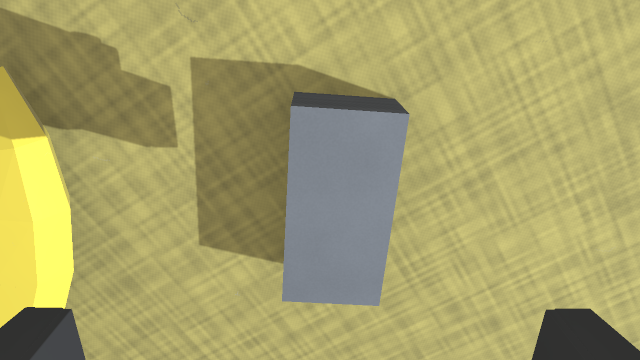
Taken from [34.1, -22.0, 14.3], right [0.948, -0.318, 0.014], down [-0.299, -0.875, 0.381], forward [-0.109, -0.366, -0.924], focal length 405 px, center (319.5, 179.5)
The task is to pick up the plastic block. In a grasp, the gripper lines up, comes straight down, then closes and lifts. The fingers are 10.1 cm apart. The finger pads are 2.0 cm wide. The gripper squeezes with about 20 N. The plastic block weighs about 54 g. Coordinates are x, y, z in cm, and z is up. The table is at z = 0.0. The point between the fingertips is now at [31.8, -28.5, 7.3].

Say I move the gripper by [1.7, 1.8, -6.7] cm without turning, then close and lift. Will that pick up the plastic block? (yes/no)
yes

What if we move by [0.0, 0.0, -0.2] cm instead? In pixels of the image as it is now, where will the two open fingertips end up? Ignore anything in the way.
[87, 337] and [530, 338]
